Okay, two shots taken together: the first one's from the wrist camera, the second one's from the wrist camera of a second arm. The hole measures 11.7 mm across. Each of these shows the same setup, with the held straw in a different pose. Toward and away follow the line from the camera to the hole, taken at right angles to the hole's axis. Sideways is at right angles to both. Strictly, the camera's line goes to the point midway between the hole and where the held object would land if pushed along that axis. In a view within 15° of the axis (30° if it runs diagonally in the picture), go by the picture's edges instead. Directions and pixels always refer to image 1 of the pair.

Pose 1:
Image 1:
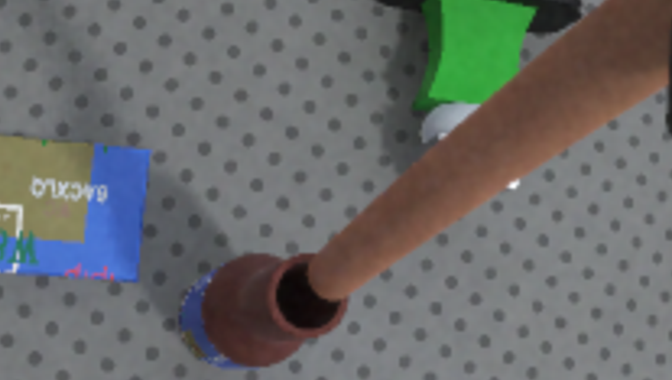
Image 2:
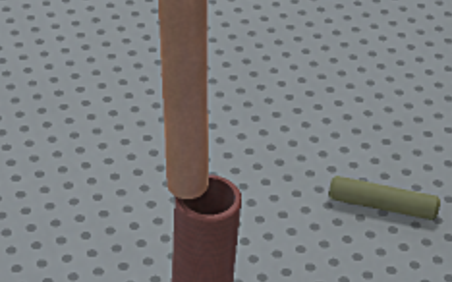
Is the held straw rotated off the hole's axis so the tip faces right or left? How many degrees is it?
right, 0.9°

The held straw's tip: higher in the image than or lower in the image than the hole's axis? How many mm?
higher, 3.4 mm

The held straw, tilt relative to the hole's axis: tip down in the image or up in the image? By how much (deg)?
down, 5.9°

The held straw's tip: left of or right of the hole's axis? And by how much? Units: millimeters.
right, 3.2 mm

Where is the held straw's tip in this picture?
(332, 274)

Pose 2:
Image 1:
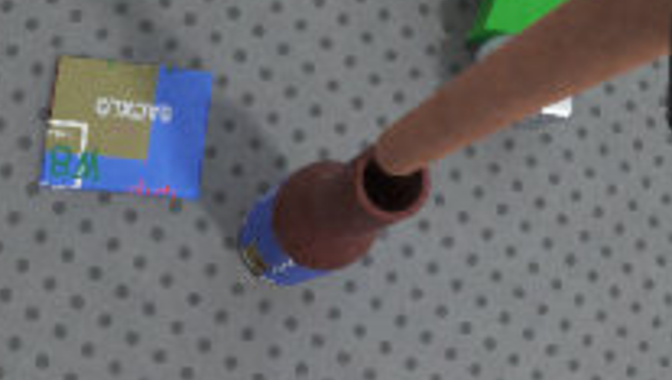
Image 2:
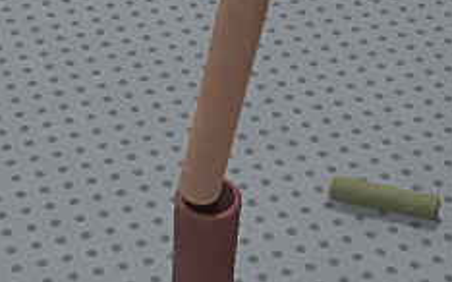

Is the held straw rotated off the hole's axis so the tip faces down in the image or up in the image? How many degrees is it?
0.0°

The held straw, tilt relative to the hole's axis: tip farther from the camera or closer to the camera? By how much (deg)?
farther, 7.2°

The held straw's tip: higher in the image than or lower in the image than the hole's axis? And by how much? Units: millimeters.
higher, 4.0 mm

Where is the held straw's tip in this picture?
(399, 150)

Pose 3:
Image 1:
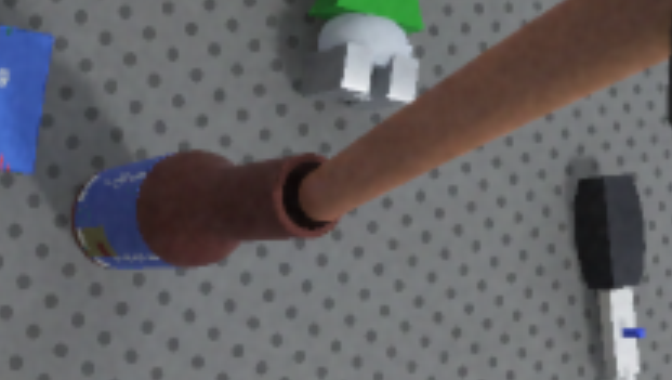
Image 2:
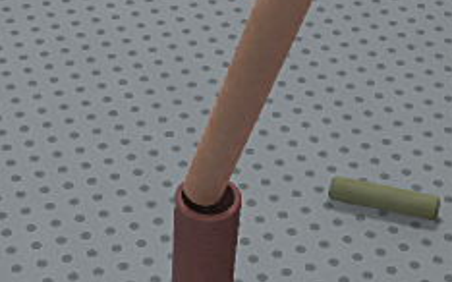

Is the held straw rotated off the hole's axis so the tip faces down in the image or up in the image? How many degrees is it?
down, 6.8°

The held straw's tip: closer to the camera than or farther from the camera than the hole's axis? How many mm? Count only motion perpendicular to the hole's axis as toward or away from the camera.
farther, 1.5 mm

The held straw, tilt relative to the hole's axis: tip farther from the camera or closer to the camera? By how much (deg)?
farther, 16.2°

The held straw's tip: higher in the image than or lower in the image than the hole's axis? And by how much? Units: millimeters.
lower, 0.2 mm

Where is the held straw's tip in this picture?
(323, 195)

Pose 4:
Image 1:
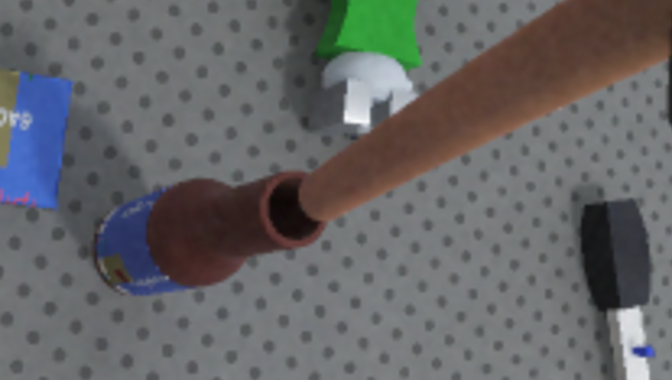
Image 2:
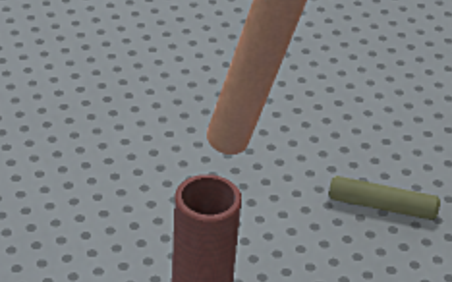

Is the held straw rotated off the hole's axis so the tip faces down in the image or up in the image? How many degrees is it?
down, 4.7°

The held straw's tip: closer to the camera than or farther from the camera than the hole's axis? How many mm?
closer, 3.6 mm

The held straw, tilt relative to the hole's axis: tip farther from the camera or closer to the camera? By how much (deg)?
farther, 12.9°

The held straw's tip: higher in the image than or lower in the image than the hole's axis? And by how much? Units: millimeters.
higher, 1.1 mm

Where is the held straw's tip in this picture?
(323, 195)
